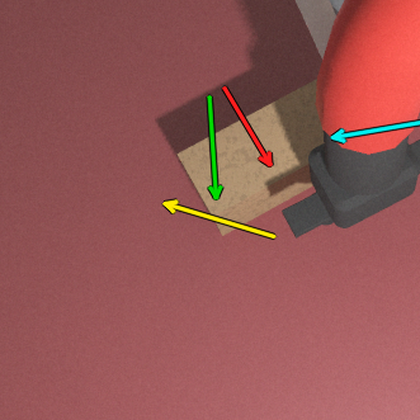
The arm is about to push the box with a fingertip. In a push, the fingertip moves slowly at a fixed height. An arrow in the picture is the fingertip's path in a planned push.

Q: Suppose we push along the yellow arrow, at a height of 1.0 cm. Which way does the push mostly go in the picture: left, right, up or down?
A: left

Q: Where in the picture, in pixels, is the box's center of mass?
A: [268, 158]

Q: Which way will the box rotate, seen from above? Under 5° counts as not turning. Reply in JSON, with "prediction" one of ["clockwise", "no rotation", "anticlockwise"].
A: {"prediction": "clockwise"}
